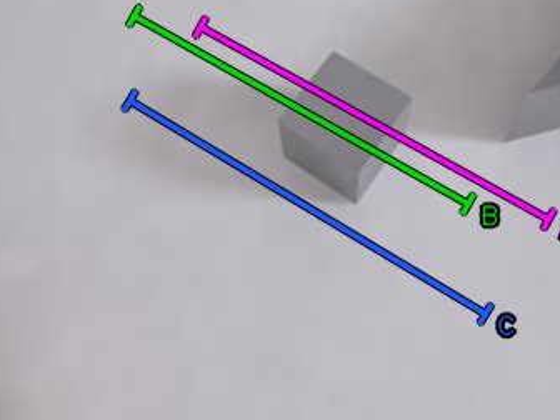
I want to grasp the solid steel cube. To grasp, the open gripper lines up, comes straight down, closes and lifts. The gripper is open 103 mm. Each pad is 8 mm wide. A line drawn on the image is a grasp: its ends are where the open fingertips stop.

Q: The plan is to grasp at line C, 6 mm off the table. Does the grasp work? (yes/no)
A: no
